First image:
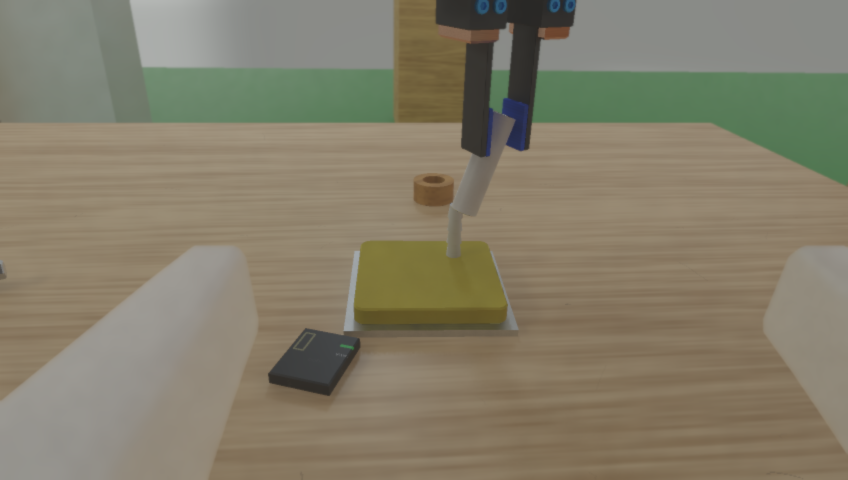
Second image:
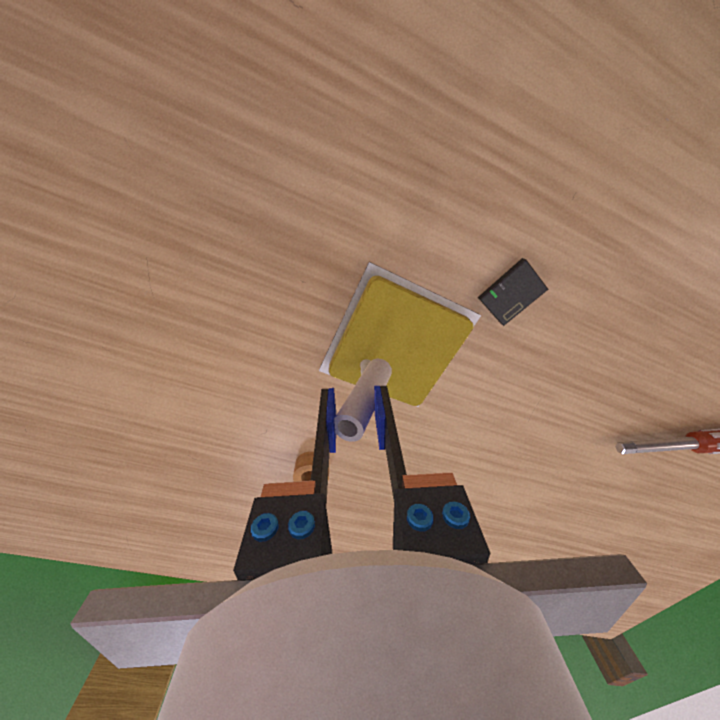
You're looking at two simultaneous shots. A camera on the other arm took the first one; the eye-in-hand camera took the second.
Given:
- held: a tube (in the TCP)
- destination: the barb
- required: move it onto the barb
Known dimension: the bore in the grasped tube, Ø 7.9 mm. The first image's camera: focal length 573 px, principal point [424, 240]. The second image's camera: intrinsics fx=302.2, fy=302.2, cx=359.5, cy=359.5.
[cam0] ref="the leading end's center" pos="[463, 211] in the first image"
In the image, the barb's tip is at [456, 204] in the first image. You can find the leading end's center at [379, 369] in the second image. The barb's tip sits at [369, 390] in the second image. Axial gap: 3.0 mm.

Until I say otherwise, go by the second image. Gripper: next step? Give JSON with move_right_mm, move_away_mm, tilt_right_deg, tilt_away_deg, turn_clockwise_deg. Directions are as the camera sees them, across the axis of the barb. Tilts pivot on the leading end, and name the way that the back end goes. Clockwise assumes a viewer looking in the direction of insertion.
{"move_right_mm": -6.9, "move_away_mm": 13.8, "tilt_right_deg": 20, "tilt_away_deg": 5, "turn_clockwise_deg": 0}
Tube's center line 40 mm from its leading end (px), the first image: [496, 128]
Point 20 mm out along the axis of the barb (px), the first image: [458, 165]
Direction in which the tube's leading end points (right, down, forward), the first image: [-0.35, 0.90, 0.27]
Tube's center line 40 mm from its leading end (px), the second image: [353, 417]
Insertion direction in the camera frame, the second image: [-0.05, -0.49, 0.87]
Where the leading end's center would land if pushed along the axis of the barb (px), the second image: [379, 366]
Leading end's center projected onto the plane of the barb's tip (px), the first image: [463, 217]
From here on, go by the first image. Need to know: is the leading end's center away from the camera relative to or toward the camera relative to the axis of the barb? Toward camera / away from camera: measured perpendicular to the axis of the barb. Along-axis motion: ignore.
Toward
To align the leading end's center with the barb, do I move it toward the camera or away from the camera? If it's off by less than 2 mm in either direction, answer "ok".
Away
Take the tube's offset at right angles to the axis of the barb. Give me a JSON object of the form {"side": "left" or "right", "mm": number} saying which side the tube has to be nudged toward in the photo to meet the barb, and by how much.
{"side": "left", "mm": 4}
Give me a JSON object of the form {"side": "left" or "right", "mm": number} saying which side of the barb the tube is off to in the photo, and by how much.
{"side": "right", "mm": 4}
